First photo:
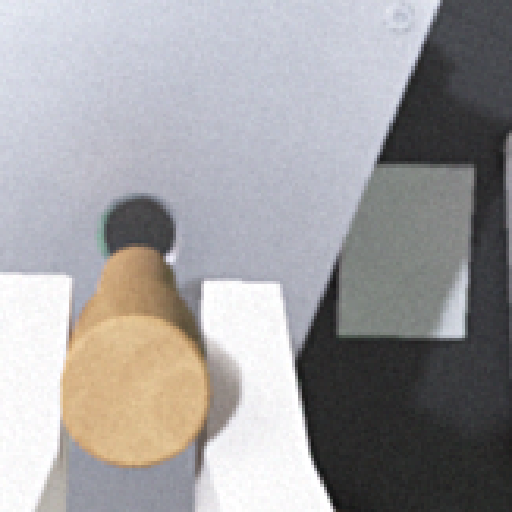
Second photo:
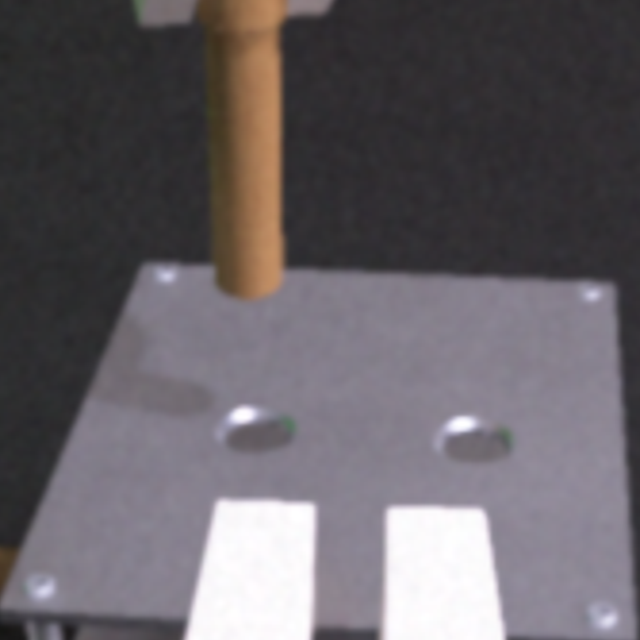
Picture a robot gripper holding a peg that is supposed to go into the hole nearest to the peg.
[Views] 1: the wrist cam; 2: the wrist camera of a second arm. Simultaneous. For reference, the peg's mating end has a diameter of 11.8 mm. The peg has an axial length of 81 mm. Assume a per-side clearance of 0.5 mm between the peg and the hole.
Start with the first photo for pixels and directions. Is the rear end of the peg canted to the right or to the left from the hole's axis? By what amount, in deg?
0 degrees
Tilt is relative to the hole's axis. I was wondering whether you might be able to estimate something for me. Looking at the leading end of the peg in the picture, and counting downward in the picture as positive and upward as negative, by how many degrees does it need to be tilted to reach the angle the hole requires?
-6°
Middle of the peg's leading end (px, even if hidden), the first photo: [138, 284]
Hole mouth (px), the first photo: [139, 235]
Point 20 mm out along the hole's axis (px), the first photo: [138, 259]
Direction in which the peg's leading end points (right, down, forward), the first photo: [-0.03, -0.08, 1.00]
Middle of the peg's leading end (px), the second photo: [247, 285]
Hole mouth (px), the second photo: [256, 430]
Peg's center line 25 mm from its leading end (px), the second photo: [244, 160]
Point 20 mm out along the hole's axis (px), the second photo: [252, 336]
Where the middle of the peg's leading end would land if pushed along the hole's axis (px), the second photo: [253, 425]
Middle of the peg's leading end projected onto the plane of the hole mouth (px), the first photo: [139, 245]
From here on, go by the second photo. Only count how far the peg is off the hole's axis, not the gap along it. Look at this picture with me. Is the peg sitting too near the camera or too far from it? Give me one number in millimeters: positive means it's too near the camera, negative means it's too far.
-2 mm
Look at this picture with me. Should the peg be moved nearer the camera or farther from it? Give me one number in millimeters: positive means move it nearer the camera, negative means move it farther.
+2 mm
